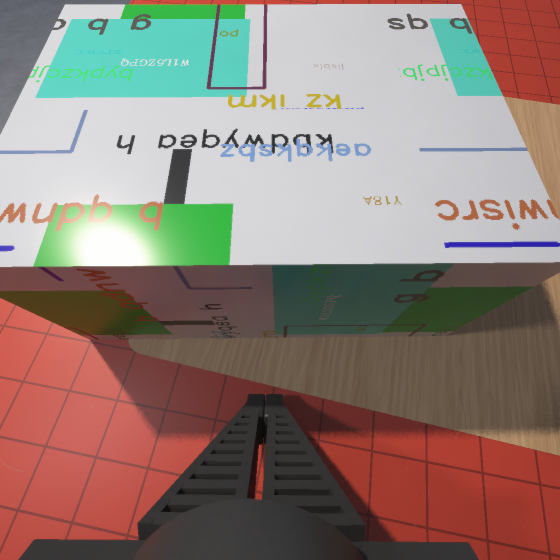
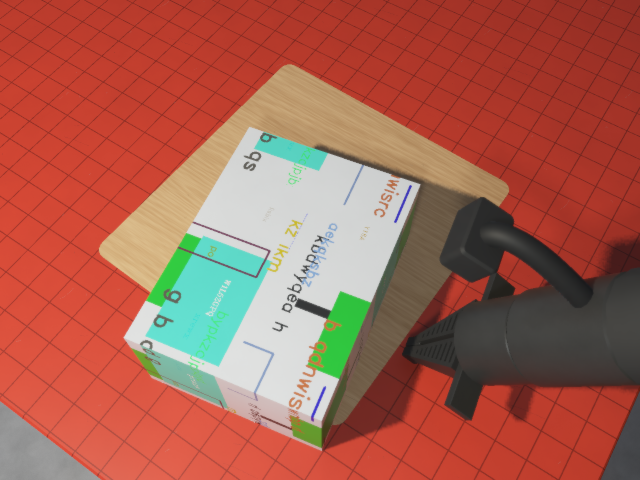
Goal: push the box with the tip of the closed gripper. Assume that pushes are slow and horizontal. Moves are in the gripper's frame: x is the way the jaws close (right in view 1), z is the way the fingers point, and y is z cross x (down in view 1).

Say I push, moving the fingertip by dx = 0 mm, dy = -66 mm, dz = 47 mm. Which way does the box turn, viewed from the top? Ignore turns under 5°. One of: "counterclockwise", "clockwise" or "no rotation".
no rotation

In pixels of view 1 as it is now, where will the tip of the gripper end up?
[268, 255]

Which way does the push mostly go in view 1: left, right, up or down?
up
